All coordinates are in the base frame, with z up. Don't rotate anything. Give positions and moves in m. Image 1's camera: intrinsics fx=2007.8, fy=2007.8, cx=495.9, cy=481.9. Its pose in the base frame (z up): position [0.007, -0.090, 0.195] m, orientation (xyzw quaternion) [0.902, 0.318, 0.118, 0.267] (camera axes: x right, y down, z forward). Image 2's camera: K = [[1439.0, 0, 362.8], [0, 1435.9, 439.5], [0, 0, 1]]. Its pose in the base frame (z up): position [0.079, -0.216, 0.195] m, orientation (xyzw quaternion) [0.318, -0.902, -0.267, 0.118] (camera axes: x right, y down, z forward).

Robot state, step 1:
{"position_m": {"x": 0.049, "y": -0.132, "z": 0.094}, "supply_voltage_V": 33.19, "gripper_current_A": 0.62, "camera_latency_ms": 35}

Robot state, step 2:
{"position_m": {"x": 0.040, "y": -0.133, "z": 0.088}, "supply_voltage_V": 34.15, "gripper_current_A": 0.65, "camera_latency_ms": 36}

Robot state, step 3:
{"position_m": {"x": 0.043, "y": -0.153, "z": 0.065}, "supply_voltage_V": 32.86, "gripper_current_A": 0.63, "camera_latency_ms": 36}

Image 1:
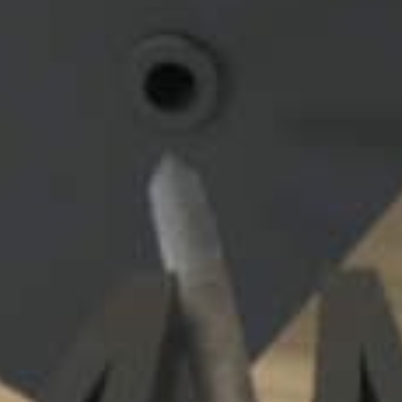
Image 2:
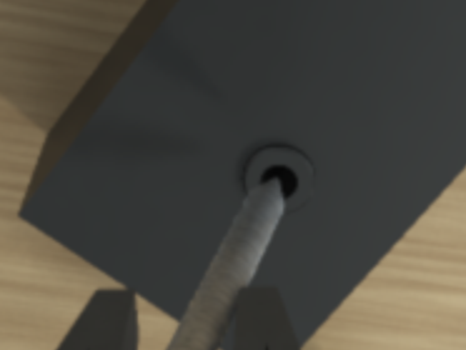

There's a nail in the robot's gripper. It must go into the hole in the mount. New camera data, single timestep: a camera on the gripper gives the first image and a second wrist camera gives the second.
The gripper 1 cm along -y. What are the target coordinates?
{"x": 0.043, "y": -0.163, "z": 0.065}
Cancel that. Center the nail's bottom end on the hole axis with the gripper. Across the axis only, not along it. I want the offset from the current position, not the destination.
{"x": -0.002, "y": 0.002, "z": 0.000}
